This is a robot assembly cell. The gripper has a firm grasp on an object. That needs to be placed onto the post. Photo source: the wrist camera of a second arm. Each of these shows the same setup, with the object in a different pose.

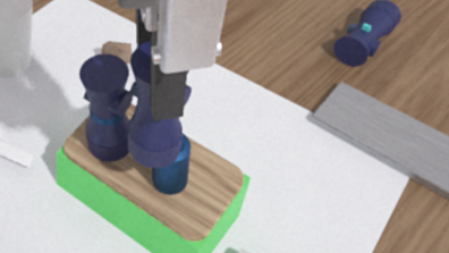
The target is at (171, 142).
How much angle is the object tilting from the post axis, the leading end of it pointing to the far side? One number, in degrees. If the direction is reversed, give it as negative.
-0.5
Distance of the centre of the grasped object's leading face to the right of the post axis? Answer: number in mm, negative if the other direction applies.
-6.9

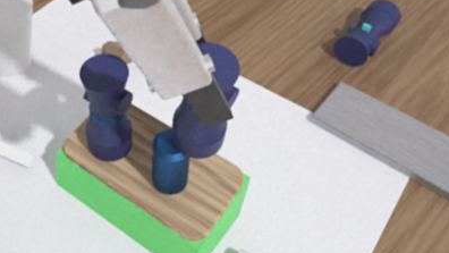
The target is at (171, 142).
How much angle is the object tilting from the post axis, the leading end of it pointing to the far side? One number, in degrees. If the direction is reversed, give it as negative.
7.7
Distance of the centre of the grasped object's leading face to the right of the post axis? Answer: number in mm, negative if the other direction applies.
10.0

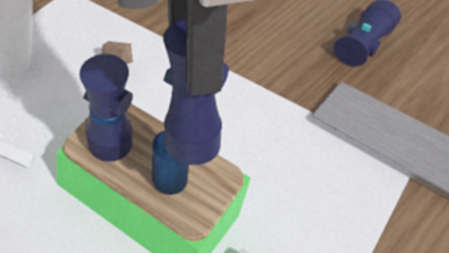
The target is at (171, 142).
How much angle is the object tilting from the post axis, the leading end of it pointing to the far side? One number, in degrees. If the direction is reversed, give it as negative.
-8.9
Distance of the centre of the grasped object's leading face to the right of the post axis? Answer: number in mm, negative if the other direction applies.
8.0

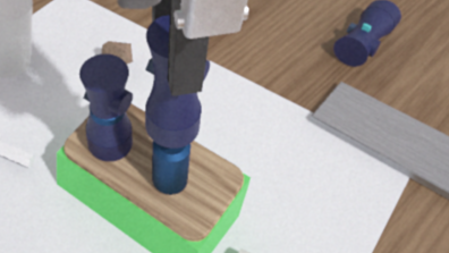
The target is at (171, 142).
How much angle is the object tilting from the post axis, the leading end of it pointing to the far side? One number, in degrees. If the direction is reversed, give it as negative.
0.0
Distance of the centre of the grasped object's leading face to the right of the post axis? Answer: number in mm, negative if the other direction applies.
0.0

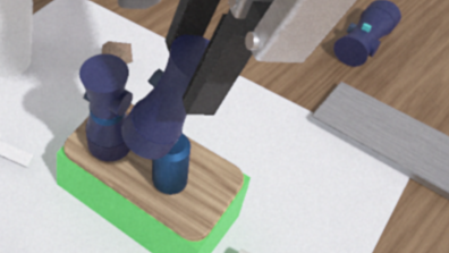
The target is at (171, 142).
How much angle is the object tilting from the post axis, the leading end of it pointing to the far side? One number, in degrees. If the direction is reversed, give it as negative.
0.1
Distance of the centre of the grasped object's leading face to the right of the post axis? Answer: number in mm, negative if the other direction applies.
-9.8

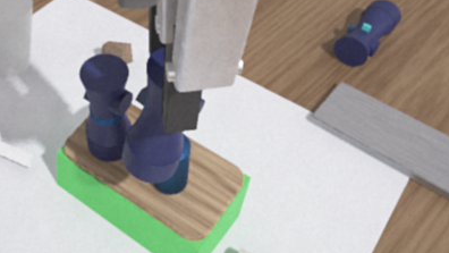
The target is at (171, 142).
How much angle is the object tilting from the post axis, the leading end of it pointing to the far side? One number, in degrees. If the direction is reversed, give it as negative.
-2.5
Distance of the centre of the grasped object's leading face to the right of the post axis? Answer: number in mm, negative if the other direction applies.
-8.3

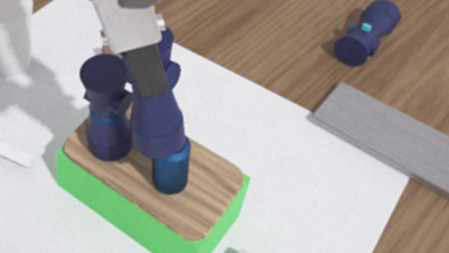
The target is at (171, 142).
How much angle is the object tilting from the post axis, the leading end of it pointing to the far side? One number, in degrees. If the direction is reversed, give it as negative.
-8.7
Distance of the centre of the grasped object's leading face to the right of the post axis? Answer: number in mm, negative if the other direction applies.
-4.9

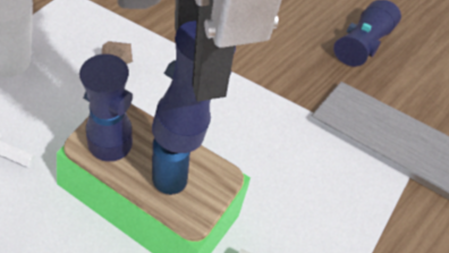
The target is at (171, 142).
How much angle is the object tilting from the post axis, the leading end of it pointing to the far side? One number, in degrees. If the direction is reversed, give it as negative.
-2.1
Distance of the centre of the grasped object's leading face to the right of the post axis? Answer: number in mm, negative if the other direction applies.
2.3
